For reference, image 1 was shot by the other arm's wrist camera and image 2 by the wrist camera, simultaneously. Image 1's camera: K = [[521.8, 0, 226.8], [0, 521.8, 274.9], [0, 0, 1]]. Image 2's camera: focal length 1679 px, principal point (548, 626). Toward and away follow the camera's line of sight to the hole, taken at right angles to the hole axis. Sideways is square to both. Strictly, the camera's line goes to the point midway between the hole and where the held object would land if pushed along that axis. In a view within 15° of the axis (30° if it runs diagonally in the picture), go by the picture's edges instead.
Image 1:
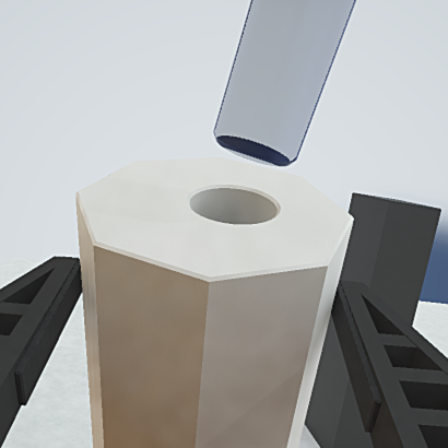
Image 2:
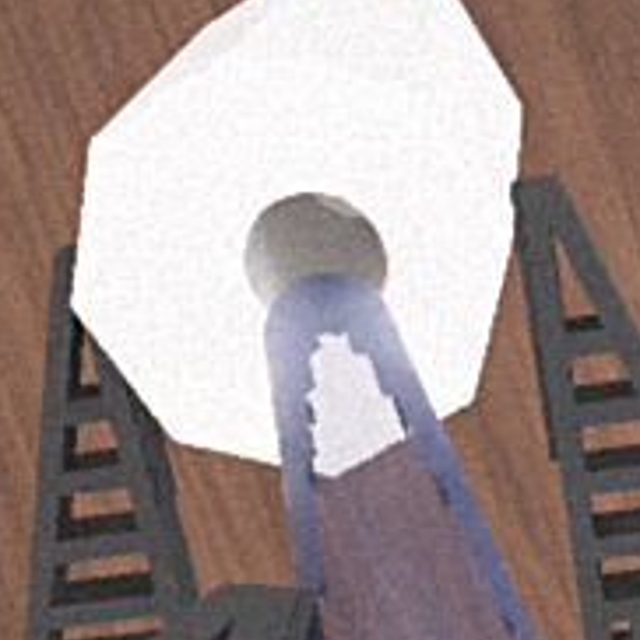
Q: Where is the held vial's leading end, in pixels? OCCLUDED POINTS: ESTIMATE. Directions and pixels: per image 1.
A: (253, 150)

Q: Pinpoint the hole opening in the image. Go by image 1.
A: (233, 203)

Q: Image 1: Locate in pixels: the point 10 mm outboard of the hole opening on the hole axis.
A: (239, 146)

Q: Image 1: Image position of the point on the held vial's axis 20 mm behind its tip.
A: (299, 10)

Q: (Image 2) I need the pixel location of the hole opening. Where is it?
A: (314, 264)

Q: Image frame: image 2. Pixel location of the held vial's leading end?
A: (329, 336)

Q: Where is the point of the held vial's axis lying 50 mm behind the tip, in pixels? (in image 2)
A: (377, 502)

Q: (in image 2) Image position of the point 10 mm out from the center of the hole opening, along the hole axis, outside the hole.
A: (302, 294)

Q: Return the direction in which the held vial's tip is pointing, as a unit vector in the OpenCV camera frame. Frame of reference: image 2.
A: [-0.19, -0.40, 0.90]

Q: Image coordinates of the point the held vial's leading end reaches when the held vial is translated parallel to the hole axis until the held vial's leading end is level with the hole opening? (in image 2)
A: (341, 301)

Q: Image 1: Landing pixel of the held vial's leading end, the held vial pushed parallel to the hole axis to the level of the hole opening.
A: (245, 215)

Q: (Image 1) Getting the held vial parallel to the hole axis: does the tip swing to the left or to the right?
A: Right

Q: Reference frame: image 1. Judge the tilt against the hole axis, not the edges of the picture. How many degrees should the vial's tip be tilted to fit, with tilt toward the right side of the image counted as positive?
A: 11°

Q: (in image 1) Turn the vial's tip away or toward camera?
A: away

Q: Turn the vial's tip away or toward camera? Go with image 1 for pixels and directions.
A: away

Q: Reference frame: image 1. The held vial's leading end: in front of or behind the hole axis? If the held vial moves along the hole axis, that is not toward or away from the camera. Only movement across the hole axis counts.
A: In front

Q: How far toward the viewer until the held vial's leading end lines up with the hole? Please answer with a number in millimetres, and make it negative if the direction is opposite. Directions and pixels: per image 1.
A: -4.3

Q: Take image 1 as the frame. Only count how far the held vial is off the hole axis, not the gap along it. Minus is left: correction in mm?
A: -2.2 mm

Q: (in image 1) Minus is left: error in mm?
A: 2.2 mm

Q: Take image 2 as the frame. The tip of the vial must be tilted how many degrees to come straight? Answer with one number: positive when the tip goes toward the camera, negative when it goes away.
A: +9°
